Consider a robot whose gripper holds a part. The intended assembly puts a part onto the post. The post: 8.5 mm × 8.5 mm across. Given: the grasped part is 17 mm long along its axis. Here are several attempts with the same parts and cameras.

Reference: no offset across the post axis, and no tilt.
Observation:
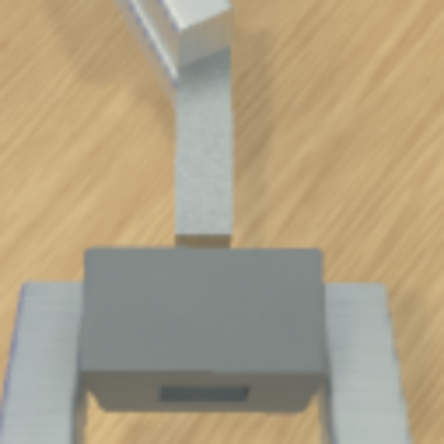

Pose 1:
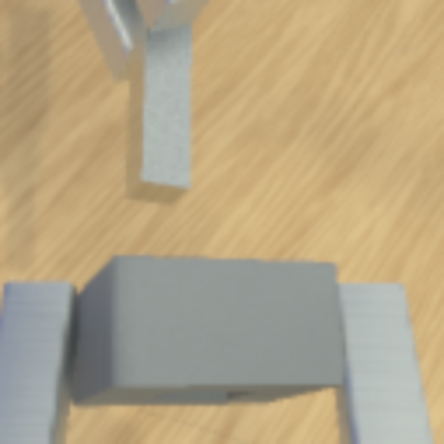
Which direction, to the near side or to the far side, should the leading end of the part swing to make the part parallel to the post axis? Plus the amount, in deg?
6° to the far side
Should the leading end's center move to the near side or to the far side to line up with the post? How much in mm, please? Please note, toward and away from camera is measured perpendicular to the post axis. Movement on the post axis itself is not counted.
13.2 mm to the far side
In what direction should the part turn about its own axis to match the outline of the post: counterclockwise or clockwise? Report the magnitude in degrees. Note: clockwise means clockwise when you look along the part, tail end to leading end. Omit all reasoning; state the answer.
6° clockwise
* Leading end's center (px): [194, 282]
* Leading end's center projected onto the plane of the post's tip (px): [195, 161]

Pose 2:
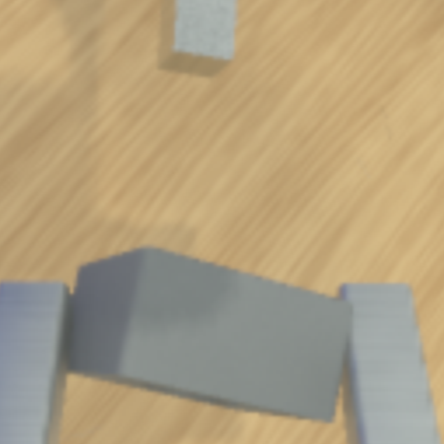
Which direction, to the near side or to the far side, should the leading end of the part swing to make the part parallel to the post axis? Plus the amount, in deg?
2° to the near side
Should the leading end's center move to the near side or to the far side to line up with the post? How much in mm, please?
12.5 mm to the near side
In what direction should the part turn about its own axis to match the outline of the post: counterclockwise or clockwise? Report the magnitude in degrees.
6° counterclockwise
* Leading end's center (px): [208, 283]
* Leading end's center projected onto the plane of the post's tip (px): [220, 94]

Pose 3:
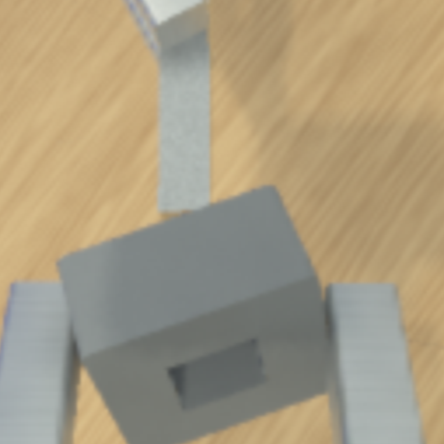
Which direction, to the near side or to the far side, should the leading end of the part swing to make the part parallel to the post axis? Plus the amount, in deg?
29° to the near side
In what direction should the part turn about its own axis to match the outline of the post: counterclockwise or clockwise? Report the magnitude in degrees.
3° clockwise
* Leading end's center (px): [185, 283]
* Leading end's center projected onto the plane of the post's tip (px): [185, 195]

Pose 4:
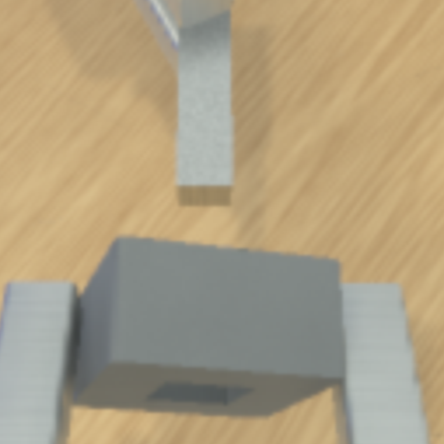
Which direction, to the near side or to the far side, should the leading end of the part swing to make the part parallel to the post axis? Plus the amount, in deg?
0°
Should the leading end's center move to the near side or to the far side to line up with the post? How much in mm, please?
3.1 mm to the far side
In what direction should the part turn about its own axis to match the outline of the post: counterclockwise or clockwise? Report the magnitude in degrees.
17° counterclockwise
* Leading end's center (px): [199, 282]
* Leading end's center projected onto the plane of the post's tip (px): [199, 188]

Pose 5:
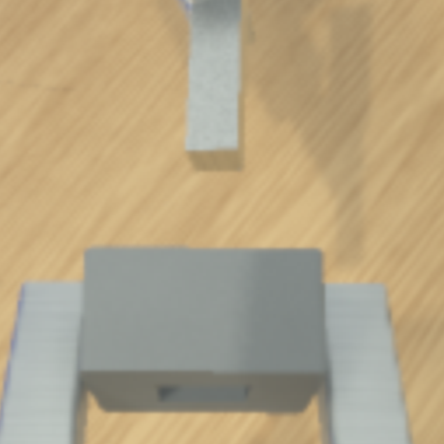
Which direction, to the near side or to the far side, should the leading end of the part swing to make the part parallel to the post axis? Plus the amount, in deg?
1° to the far side
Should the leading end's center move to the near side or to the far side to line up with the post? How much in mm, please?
9.2 mm to the far side
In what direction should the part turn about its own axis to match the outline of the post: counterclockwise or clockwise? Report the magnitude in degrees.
10° counterclockwise
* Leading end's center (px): [203, 282]
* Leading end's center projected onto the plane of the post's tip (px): [208, 135]

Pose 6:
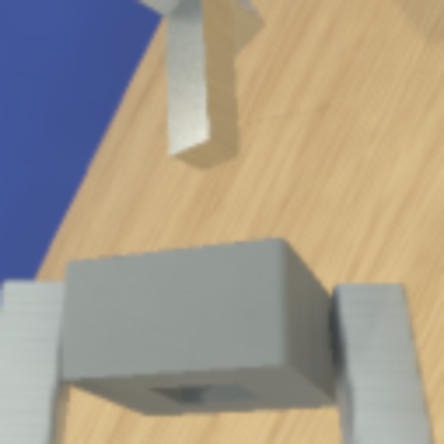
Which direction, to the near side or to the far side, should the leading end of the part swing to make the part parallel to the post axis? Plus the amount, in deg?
2° to the far side
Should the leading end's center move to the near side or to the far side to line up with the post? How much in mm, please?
9.9 mm to the far side
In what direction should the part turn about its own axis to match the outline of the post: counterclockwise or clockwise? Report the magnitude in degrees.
20° counterclockwise
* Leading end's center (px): [208, 282]
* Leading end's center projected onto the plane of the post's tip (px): [201, 127]
